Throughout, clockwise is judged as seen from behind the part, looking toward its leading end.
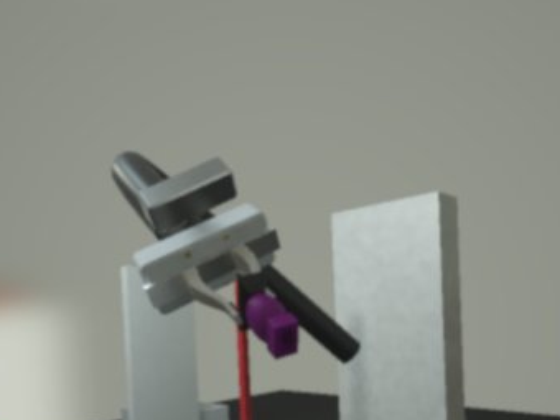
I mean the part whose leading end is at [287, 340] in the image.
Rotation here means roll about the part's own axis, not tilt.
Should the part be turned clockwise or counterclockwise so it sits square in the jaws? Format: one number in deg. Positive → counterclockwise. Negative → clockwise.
-14
